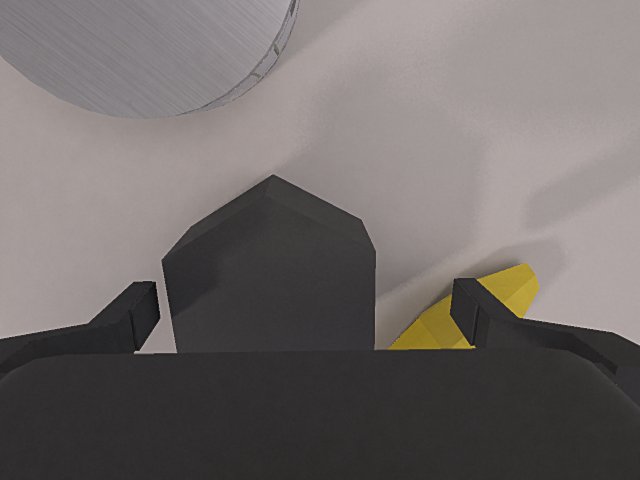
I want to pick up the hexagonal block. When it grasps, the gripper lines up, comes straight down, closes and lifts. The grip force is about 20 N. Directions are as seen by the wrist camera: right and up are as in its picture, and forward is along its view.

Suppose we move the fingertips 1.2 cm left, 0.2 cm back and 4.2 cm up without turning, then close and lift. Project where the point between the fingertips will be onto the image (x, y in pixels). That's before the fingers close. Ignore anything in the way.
[270, 169]

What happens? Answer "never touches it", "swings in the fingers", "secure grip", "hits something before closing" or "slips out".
slips out

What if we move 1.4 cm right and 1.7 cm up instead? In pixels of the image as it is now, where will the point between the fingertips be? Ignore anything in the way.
[349, 245]
